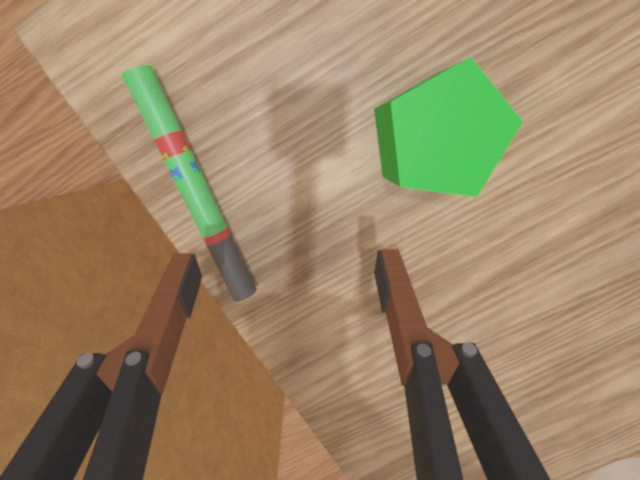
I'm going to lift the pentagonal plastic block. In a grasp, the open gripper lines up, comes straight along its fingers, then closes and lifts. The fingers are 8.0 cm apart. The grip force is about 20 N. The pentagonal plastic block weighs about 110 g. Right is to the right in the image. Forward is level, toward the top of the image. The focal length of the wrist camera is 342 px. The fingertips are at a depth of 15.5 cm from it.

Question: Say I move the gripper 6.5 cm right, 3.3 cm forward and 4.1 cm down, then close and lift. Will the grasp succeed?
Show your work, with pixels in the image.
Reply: Open fingertips: (337, 179) and (482, 177)
Their height above the table: 2.5 cm
Way in: clear.
The fingers overlap it by 1.9 cm from their tips.
Width at the pads: 4.6 cm
Once gripped, the pads press on it about 20° from head-on.
Weight: about 110 g
Center of mass: (436, 135)
The pads can hold that.
Answer: Yes

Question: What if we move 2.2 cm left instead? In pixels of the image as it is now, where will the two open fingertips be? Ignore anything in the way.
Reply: (149, 265) and (328, 262)

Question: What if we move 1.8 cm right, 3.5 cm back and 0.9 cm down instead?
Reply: (248, 322) and (404, 318)
